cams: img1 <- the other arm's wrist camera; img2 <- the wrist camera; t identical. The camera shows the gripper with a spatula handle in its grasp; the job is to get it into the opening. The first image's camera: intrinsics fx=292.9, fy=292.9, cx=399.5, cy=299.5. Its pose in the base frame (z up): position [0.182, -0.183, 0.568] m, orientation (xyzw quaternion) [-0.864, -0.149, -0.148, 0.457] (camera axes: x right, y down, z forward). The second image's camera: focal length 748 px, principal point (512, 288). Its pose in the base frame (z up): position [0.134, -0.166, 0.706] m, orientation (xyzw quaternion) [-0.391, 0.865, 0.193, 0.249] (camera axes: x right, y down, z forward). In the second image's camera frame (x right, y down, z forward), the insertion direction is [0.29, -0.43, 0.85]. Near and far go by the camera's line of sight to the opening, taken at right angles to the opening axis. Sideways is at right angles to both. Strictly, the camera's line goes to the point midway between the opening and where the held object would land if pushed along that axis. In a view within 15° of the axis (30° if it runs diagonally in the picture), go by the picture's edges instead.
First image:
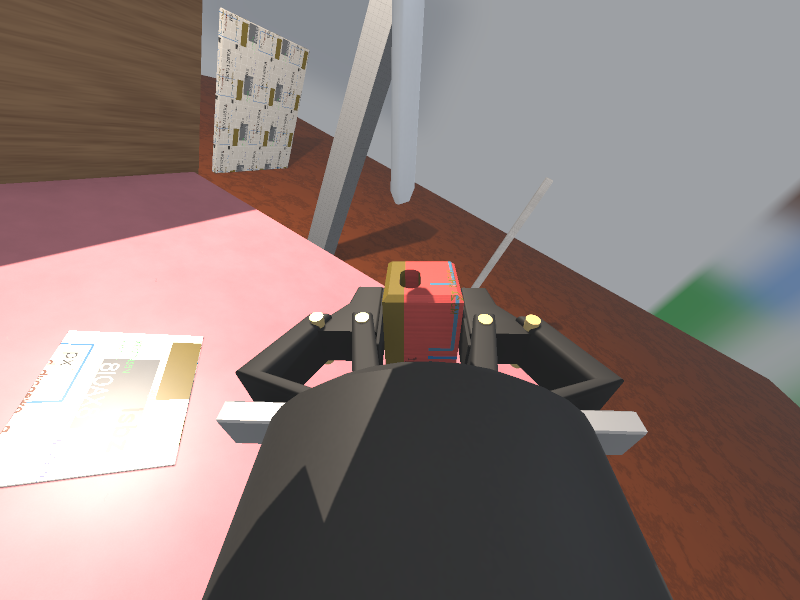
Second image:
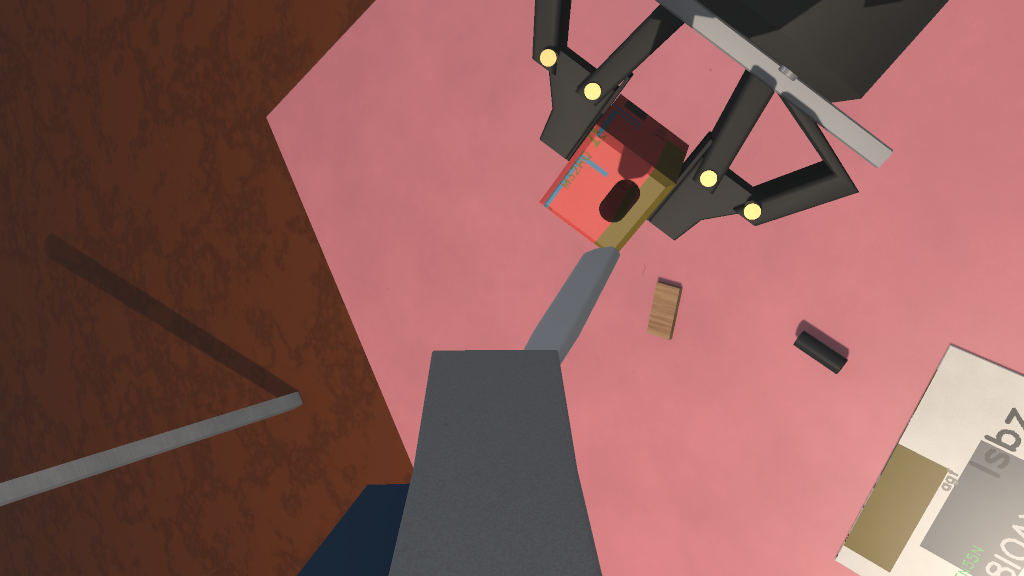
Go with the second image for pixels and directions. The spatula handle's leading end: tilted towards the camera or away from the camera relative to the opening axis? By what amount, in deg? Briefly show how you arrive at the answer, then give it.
If it were straight, the spatula handle would be seen about 25° from end-on
It's seen about 22° from end-on
Its back end leans 25 - 22 = 3° towards the camera, so its leading end points away from the camera
Final answer: 3 deg away
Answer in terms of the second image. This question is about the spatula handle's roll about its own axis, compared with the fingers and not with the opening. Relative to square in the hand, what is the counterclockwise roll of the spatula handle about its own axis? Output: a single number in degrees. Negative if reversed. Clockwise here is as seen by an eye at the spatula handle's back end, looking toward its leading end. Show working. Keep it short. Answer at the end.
Across its leading end, its midline runs from (592, 252) to (615, 249)
Square in the fingers, that would run from (592, 249) to (615, 252)
So it's rolled about 16° counterclockwise
Final answer: 16
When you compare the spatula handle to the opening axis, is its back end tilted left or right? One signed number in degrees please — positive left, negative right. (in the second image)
2
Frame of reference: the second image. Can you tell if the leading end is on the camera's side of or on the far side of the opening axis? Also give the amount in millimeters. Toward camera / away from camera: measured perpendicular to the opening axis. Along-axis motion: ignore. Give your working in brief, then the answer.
The second image: leading end at (603, 250), opening at (619, 201)
The first image: leading end at (402, 202), opening at (410, 278)
Let g be the gap along the axis, d the offset away from the second image's camera, and s the offset to the right in the second image
s ≈ 2.2 mm
In the second image it looks 12.7 mm out along the axis: 0.37 g + 0.93 d - 0.01 s = 12.7
In the first image it looks 24.8 mm out along the axis: 0.87 g + 0.48 d - 0.1 s = 24.8
Solving: g = 27.2 mm, d = 2.9 mm
Final answer: 2.9 mm to the far side
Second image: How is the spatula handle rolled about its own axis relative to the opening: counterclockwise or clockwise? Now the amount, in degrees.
42 deg clockwise
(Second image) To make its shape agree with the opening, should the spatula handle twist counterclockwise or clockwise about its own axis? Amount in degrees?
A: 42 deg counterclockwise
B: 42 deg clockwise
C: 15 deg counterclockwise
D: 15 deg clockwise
A
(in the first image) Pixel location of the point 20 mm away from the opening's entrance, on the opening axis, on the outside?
(410, 225)
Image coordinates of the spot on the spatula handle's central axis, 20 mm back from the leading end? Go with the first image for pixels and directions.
(404, 131)
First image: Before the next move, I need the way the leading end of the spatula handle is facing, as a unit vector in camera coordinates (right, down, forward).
[-0.03, 0.80, 0.60]
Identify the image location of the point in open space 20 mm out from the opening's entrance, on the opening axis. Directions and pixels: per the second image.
(606, 227)
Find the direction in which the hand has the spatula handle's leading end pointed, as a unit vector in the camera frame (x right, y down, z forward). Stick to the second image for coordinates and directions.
[0.30, -0.37, 0.88]
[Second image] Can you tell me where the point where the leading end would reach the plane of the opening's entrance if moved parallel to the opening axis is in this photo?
(621, 213)
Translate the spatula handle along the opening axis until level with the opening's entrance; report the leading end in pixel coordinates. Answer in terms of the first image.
(402, 275)
